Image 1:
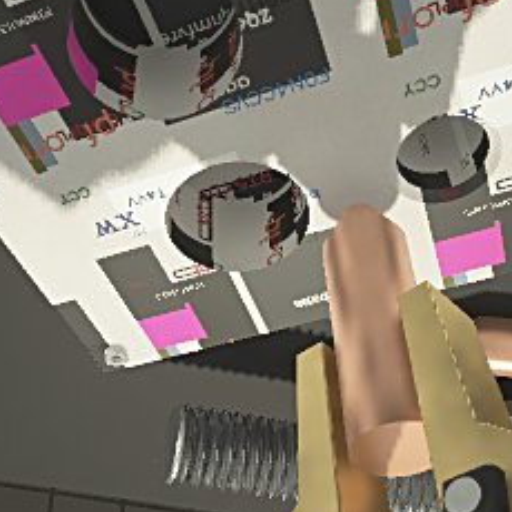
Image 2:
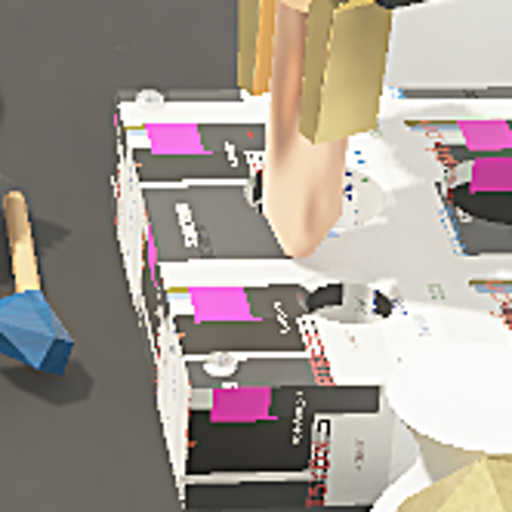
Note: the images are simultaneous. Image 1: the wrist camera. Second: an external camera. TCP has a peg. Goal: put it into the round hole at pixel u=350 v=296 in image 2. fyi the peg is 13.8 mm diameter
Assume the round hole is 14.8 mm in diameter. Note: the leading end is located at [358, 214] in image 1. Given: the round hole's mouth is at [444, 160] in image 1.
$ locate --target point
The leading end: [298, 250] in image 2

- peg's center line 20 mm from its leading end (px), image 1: [373, 299]
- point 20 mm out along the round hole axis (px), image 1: [468, 245]
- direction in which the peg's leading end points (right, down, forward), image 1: [0.00, -0.77, 0.63]
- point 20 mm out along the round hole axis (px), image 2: [359, 192]
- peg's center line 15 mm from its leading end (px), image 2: [304, 173]
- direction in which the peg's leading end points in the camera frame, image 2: [-0.08, 0.83, 0.56]
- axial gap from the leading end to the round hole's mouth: 0.1 mm
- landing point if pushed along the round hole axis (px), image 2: [298, 251]
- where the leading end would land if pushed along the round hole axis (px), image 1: [358, 214]
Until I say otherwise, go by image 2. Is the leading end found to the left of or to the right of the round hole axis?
left
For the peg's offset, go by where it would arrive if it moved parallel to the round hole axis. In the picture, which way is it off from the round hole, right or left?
left
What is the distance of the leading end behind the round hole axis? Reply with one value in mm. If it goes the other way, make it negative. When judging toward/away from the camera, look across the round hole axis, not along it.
13.9
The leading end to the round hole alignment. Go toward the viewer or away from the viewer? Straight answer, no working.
toward
